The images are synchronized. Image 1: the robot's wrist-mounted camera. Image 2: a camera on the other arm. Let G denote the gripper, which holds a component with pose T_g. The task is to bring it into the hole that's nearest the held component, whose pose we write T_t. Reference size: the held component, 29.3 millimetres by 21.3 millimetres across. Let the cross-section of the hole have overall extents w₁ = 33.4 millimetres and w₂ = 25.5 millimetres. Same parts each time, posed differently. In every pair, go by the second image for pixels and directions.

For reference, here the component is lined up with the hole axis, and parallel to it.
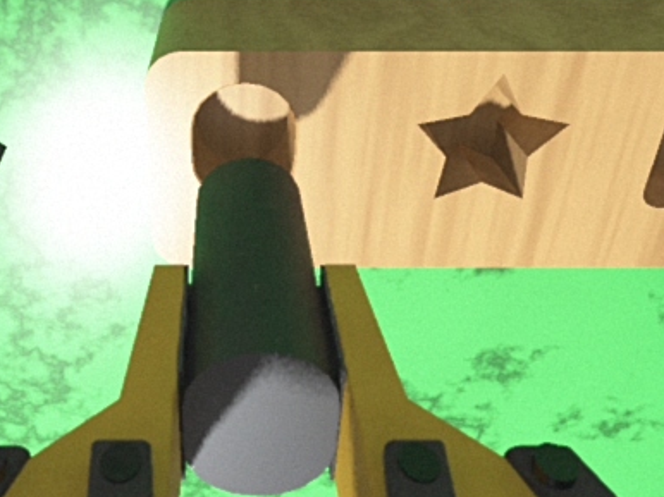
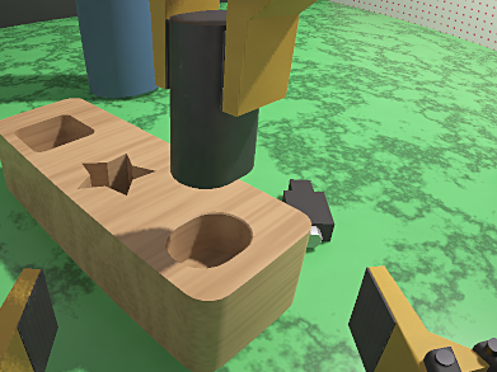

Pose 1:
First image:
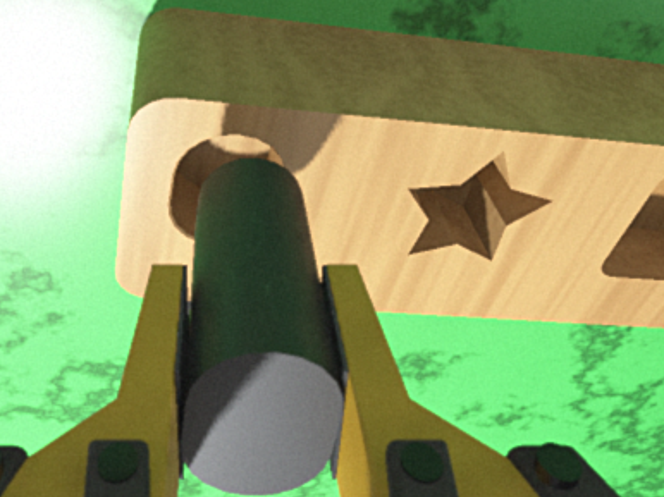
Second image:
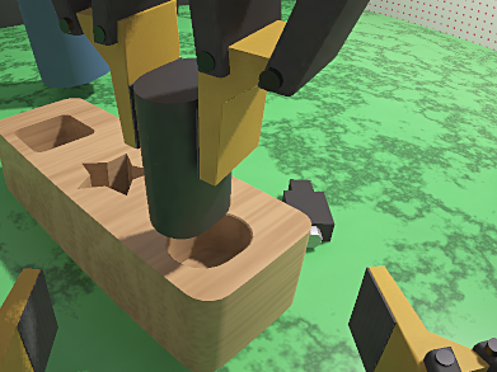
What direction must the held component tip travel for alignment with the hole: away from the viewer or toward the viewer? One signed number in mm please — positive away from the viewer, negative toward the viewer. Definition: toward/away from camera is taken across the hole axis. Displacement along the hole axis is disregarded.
3.8

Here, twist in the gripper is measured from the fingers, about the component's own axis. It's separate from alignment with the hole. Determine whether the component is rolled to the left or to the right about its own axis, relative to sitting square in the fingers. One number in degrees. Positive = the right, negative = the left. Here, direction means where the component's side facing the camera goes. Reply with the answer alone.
-6.3
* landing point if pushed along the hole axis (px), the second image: (190, 243)

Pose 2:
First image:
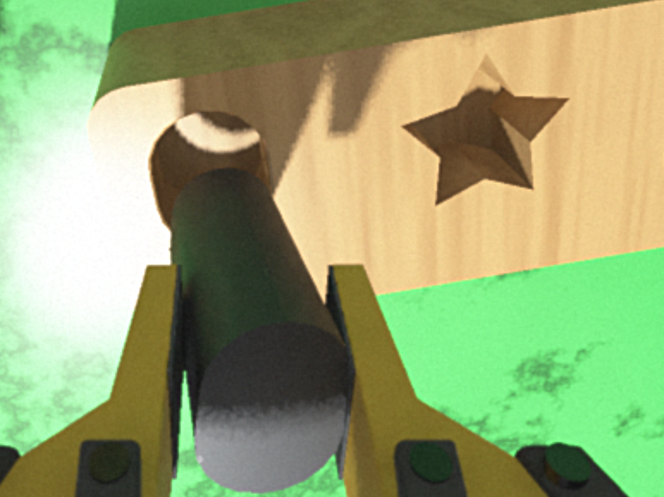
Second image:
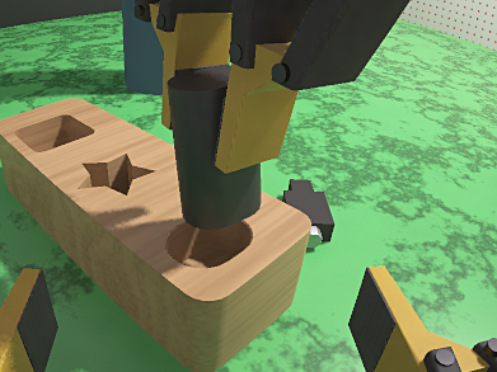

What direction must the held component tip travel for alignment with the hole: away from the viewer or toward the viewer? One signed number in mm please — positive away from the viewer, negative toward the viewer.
-4.9

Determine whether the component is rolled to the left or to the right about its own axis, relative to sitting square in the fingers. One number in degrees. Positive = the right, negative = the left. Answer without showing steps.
-5.9
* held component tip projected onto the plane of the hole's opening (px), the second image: (220, 229)

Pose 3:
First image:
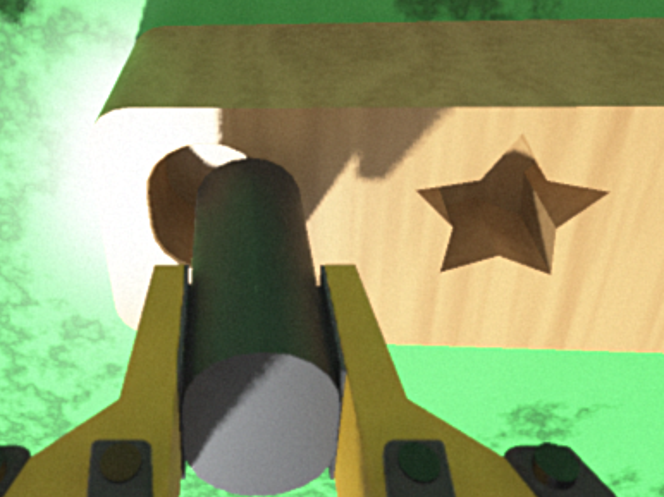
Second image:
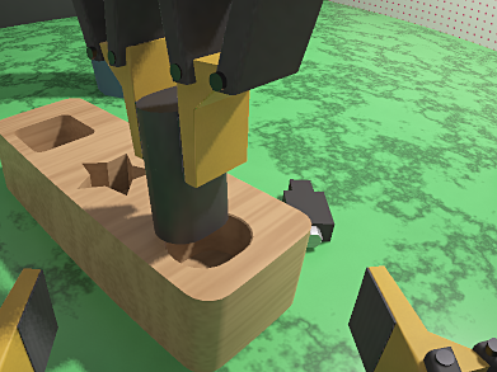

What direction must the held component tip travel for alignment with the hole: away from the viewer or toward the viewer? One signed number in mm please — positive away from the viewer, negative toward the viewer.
-5.3

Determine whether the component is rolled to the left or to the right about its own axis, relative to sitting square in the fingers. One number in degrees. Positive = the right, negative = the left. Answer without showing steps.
0.0
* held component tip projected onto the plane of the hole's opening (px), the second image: (191, 227)
